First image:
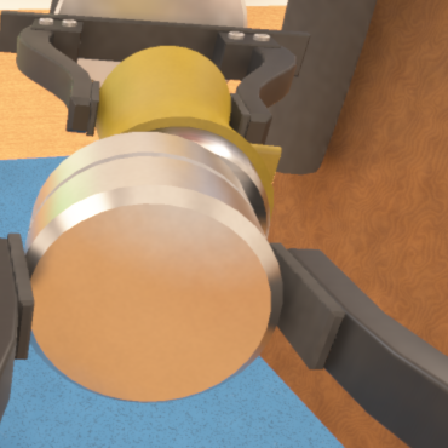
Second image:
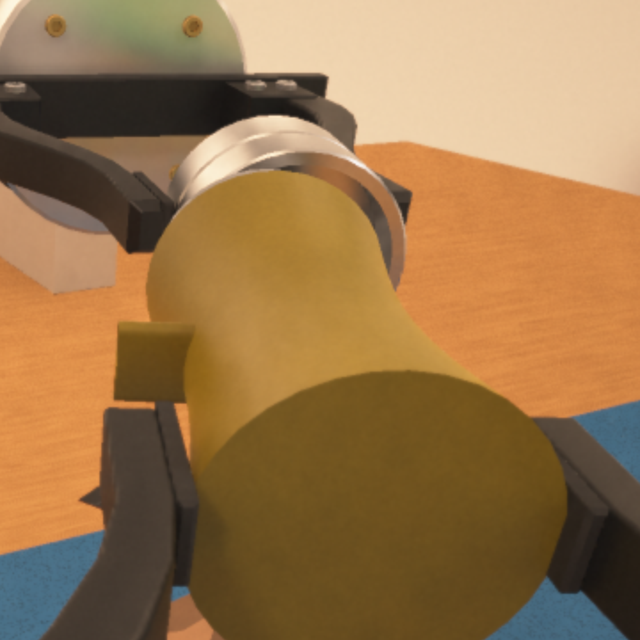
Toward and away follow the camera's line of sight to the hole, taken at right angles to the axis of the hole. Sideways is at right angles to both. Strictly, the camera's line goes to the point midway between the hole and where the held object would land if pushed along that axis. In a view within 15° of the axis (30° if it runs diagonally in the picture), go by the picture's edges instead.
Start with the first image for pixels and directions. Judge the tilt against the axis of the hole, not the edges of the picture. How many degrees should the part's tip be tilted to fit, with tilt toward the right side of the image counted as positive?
2.3°
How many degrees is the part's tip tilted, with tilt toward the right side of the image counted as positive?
-2.3°
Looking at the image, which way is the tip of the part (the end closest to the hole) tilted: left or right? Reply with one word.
left
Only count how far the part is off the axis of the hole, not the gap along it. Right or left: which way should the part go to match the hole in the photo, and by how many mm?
Left, 5.9 mm
